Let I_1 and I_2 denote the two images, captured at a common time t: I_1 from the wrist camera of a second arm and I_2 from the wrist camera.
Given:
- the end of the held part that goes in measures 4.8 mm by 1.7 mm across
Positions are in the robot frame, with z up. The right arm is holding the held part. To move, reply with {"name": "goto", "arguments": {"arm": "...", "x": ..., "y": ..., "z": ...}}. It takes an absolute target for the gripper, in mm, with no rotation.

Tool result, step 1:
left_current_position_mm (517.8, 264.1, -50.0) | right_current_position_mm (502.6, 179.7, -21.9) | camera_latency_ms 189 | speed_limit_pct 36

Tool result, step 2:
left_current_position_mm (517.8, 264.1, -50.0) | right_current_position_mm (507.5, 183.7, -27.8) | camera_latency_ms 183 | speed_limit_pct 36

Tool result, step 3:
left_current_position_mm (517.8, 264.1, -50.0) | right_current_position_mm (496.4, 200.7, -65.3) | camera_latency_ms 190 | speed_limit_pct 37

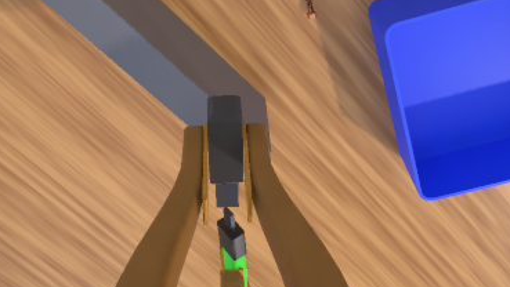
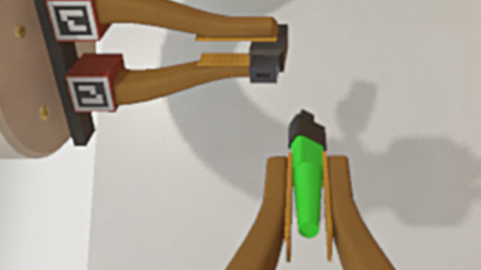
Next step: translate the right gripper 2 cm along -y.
{"name": "goto", "arguments": {"arm": "right", "x": 496.4, "y": 180.7, "z": -65.3}}
